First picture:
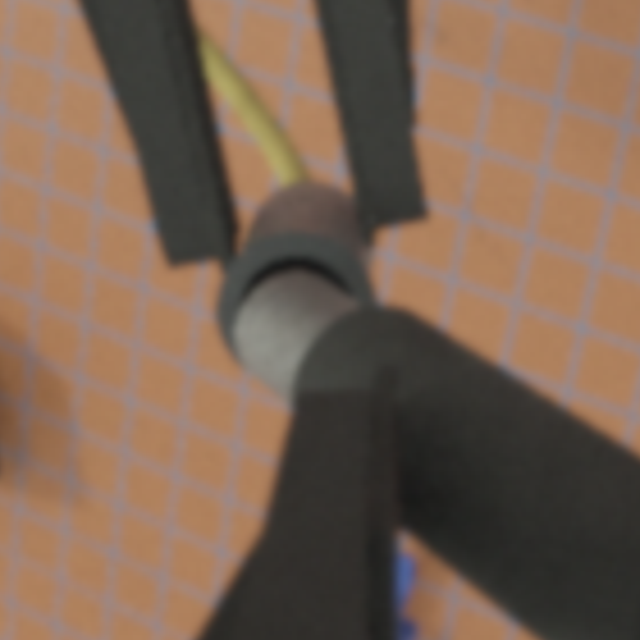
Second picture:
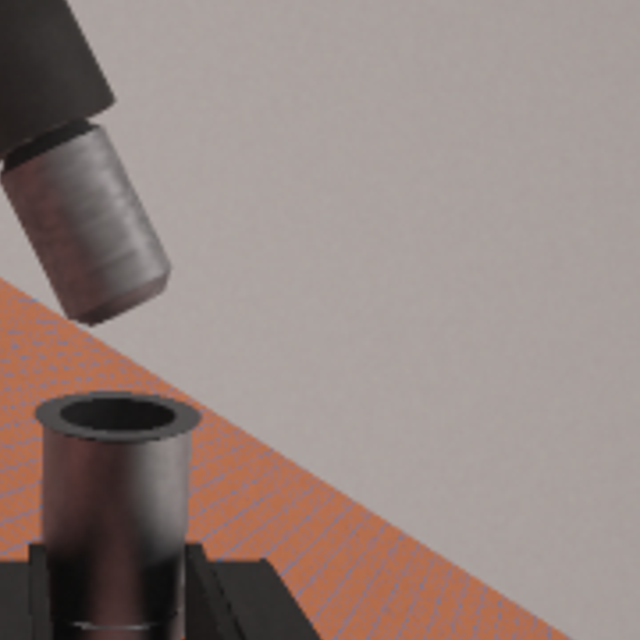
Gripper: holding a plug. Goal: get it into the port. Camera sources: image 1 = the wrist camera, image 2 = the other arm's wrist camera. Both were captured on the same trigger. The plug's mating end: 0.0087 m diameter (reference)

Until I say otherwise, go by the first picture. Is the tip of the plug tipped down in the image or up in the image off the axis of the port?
up

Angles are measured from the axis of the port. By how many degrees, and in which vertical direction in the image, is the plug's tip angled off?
4.7° up

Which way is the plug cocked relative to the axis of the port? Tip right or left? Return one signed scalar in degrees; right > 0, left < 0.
-28.3

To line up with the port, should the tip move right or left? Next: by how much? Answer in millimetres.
0.6 mm right

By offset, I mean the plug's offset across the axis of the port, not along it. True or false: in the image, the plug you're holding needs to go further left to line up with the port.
False

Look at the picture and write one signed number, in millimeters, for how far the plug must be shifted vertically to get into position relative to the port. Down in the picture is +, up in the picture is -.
+1.3 mm

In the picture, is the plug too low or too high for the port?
It's too high in the picture.

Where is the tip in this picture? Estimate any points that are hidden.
[282, 323]

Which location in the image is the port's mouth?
[297, 311]

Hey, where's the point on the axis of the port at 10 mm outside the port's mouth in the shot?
[289, 346]

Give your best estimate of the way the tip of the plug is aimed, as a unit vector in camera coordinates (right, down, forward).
[-0.47, -0.23, 0.85]

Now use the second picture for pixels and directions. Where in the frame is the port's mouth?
[117, 414]

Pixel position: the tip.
[127, 308]

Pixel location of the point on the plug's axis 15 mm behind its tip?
[37, 125]

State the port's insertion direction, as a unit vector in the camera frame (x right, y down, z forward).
[-0.01, 0.97, 0.25]

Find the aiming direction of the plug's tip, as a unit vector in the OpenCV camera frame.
[0.44, 0.90, 0.06]

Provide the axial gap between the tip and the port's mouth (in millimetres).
8.6

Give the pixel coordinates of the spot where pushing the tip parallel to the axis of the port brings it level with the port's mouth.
[124, 420]

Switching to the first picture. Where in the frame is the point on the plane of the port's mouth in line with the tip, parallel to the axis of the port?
[288, 294]
